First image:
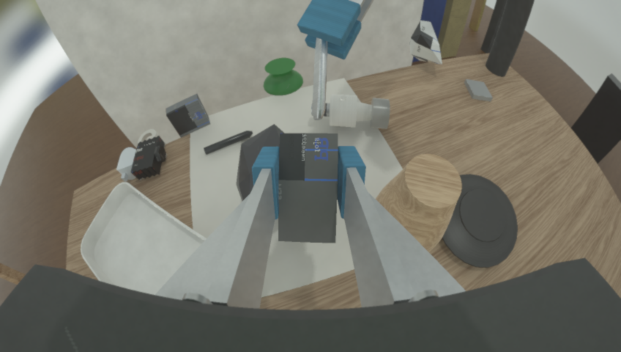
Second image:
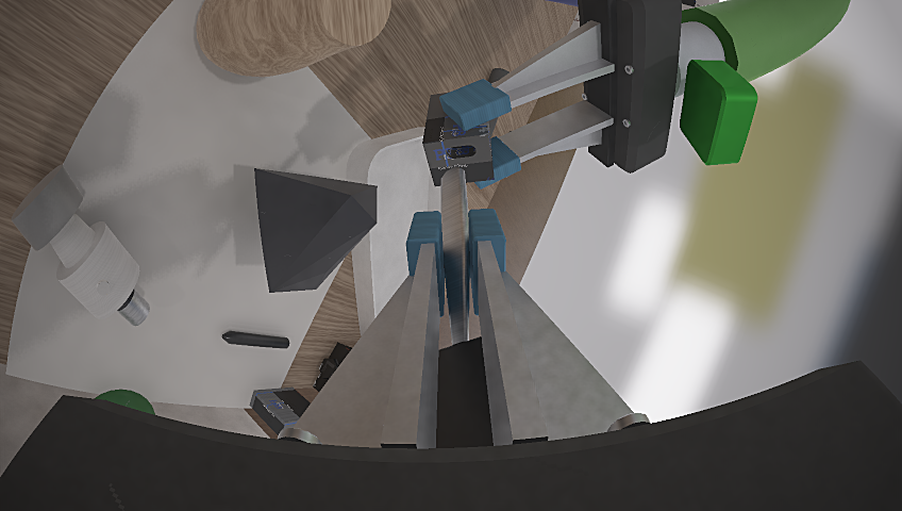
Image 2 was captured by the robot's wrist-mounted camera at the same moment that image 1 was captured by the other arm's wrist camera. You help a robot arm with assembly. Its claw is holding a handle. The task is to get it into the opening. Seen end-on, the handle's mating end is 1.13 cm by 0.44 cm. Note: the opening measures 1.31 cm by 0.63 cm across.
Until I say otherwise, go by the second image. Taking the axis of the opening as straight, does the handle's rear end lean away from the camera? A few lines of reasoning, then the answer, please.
If it were straight, the handle would be seen about 38° from end-on
It's seen about 36° from end-on
Its rear end leans 38 - 36 = 2° towards the camera, so its leading end points away from the camera
Answer: No
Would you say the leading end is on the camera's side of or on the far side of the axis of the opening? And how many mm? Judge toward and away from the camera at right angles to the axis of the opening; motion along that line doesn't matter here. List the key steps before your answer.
The second image: leading end at x=452, y=170, opening at x=461, y=151
The first image: leading end at x=318, y=119, opening at x=321, y=137
Let g be the gap along the axis, d the offset away from the second image's camera, and s the offset to the right in the second image
s ≈ -3.7 mm
In the second image it looks 8.3 mm out along the axis: 0.58 g + 0.82 d + 0.02 s = 8.3
In the first image it looks 9.4 mm out along the axis: 0.99 g - 0.03 d + 0.16 s = 9.4
Solving: g = 10.2 mm, d = 3.0 mm
Answer: Far side, 3.0 mm
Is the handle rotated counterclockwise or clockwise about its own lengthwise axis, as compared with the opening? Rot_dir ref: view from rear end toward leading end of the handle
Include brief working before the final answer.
Across its leading end, its midline runs from x=446, y=174 to x=459, y=167
Matched to the opening, that would run from x=444, y=172 to x=460, y=169
So it's rolled about 23° counterclockwise
Answer: Counterclockwise
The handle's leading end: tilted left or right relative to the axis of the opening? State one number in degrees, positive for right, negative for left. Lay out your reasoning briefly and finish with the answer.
Leading end at x=452, y=170
50 mm back along its center line: x=456, y=259
If it were straight, that would be at x=448, y=264
The difference has a component of 8.0 px right
At about 3.01 px/mm, that's 8.0 / 3.01 = 2.7 mm
Its rear end leans asin(2.7 / 50) = 3° that way, so its leading end points left
Answer: -3
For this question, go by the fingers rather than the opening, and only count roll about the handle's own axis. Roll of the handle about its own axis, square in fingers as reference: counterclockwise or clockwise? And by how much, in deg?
Counterclockwise, 31°
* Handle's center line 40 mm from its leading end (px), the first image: x=321, y=48
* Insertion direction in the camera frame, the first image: [-0.02, 1.00, -0.01]
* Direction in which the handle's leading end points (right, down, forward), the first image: [-0.05, 1.00, 0.06]
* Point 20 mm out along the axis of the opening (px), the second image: x=461, y=180
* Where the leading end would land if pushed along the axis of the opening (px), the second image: x=453, y=157
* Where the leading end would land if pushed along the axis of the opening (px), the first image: x=317, y=138
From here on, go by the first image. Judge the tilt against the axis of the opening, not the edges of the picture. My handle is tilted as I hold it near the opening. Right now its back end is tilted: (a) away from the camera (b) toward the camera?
b
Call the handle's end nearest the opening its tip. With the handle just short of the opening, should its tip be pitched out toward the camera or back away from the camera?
Out toward the camera
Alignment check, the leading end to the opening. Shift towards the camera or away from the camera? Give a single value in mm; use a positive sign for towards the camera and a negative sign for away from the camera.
4.2
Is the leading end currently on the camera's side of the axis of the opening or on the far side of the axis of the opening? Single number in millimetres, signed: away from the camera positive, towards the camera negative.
4.2
